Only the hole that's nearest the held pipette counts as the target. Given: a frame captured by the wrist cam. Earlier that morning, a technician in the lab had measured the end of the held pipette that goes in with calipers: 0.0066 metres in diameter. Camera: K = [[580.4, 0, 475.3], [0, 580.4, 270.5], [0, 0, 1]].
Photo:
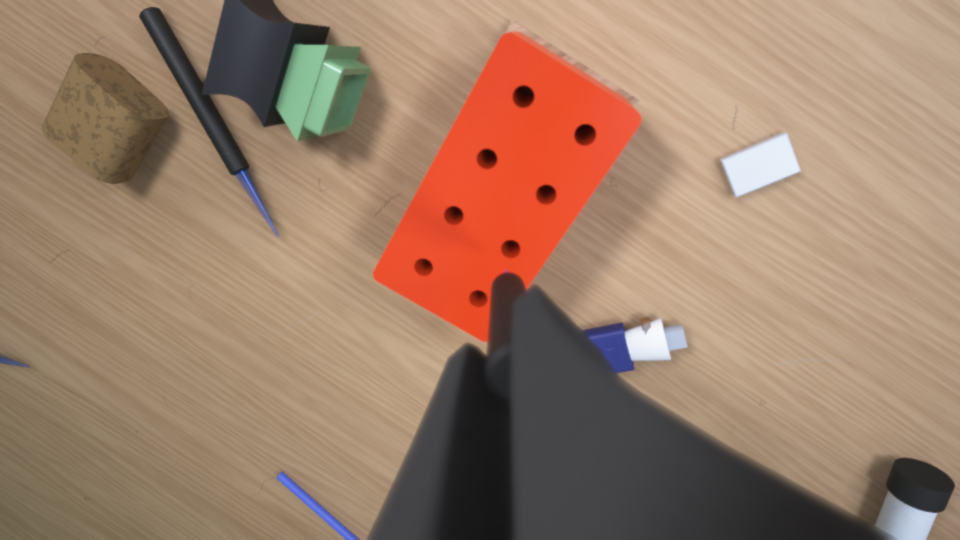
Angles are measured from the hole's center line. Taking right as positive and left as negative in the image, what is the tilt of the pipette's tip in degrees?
-2°
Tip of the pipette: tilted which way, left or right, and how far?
2° to the left
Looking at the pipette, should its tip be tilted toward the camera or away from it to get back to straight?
toward
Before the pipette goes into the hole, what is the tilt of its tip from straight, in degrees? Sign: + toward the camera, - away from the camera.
-16°
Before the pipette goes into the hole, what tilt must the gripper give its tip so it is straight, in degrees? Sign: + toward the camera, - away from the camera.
+16°
